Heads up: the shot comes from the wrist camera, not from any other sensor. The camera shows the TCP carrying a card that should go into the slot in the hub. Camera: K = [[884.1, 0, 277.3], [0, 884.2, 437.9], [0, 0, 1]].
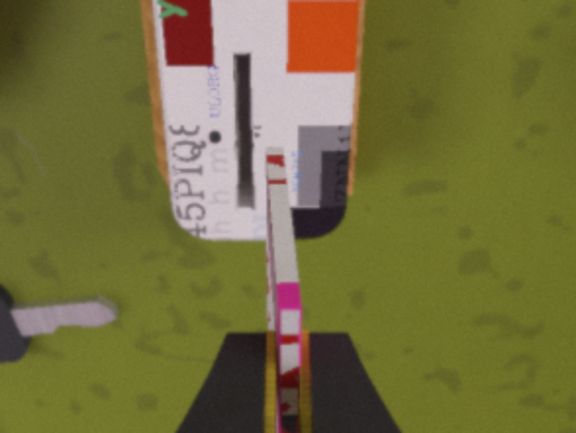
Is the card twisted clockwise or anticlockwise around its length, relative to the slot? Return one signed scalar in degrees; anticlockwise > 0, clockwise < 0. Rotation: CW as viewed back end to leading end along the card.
0.0
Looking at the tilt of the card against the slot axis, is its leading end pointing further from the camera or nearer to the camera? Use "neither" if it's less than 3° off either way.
neither
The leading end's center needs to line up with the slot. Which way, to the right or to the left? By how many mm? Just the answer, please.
4.7 mm left
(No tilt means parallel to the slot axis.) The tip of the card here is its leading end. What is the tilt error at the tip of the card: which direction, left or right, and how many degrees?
Left, 2.9°
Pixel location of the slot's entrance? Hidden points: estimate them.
(243, 136)
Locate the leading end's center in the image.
(274, 235)
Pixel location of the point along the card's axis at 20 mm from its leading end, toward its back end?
(283, 331)
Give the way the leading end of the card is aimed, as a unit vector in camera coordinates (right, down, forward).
[-0.05, -0.70, 0.71]
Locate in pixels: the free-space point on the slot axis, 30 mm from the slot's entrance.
(237, 246)
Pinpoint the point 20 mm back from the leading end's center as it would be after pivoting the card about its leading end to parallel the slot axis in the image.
(273, 332)
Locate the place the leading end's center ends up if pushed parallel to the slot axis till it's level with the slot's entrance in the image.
(275, 131)
